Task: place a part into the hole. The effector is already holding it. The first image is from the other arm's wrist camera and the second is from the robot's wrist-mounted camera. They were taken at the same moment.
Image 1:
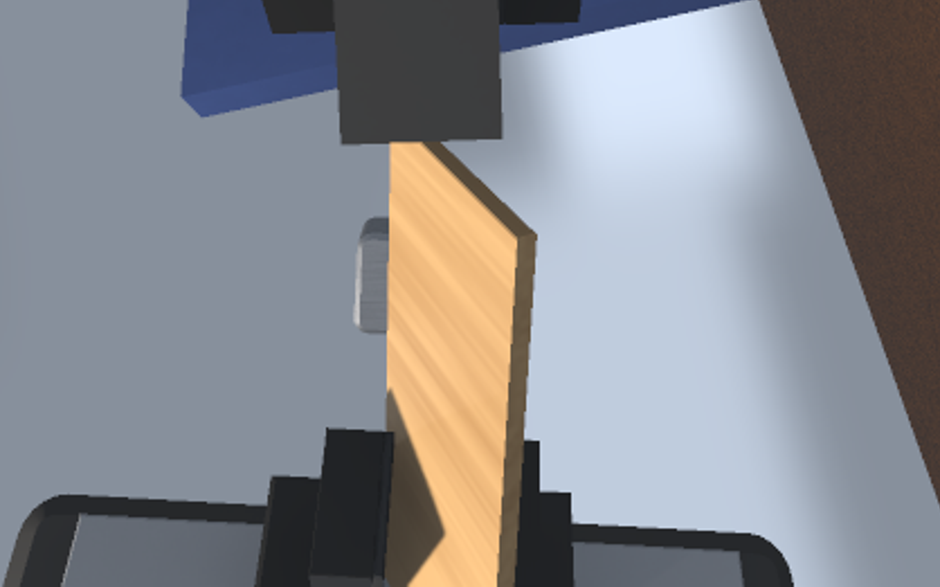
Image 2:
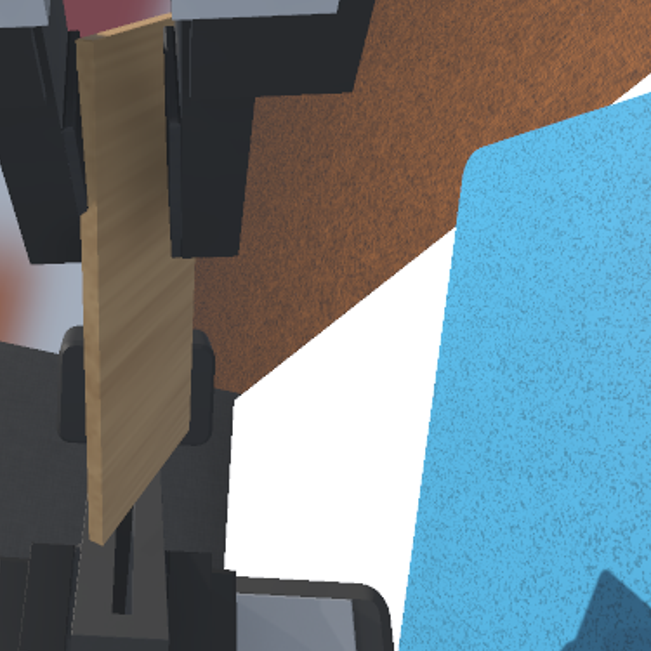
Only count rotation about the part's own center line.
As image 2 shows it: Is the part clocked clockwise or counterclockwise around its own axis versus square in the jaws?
Clockwise
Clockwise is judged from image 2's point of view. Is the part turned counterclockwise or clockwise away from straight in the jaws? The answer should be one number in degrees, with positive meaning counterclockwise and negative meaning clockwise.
-29
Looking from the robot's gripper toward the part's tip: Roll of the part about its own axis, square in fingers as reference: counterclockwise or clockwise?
Clockwise
